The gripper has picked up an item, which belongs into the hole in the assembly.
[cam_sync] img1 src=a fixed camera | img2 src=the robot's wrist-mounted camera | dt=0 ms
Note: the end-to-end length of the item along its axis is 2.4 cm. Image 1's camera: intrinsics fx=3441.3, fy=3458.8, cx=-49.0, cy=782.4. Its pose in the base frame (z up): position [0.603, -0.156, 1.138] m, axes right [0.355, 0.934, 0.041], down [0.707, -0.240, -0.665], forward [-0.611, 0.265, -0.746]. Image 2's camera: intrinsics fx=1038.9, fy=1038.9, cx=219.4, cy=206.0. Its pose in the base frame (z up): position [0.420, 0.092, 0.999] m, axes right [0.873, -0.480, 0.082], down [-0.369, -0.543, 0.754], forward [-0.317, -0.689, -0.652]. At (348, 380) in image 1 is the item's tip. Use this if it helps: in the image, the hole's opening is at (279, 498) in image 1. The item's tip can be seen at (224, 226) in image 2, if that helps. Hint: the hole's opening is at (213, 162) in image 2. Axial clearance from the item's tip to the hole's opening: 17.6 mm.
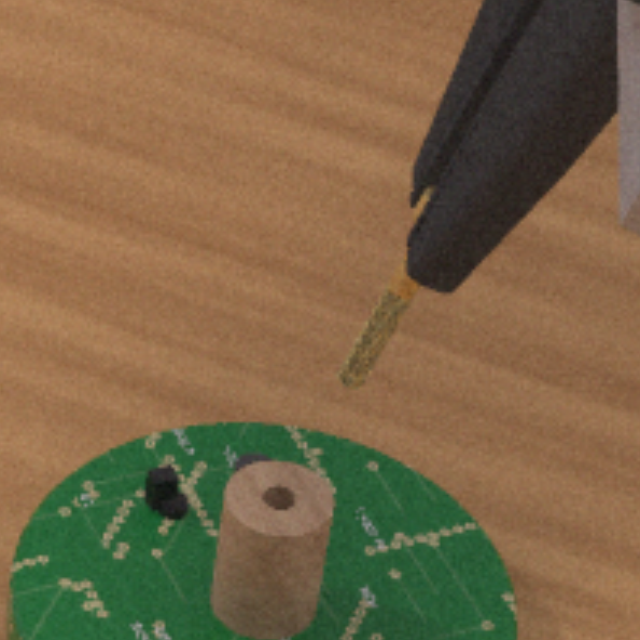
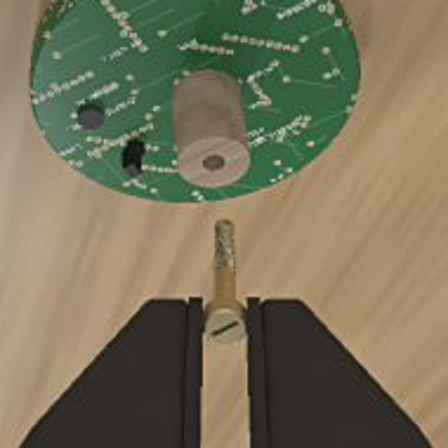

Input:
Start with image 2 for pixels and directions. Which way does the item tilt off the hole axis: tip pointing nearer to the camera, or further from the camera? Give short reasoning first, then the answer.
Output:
If it were straight, the item would be seen about 50° from end-on
It's seen about 33° from end-on
Its back end leans 50 - 33 = 17° nearer to the camera, so its tip points further from the camera
So: further
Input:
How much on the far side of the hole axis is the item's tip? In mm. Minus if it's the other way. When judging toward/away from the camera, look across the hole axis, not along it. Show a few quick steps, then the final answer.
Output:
Image 2: tip at (224, 226), hole at (213, 162)
Image 1: tip at (348, 380), hole at (279, 498)
Let g be the gap along the axis, d the offset away from image 2's camera, and s the offset to the right in image 2
s ≈ 0.5 mm
In image 2 it looks 9.3 mm out along the axis: 0.73 g + 0.68 d = 9.3
In image 1 it looks 5.2 mm across the axis (right is positive): -0.99 d + 0.1 s = 5.2
Solving: g = 17.6 mm, d = -5.2 mm
So: -5.2
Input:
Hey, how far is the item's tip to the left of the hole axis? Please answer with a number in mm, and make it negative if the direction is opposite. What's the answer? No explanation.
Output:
-0.5
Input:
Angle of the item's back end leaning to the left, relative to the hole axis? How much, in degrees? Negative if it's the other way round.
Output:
3
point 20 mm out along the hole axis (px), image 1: (301, 355)
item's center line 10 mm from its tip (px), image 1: (390, 308)
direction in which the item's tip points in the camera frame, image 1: [-0.35, 0.65, 0.68]
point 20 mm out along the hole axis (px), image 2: (224, 261)
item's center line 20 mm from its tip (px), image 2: (224, 309)
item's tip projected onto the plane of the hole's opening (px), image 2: (214, 140)
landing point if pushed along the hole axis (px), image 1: (327, 505)
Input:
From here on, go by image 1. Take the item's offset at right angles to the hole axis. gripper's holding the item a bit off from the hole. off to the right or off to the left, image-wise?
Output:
to the right
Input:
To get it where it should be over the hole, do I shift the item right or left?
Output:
left
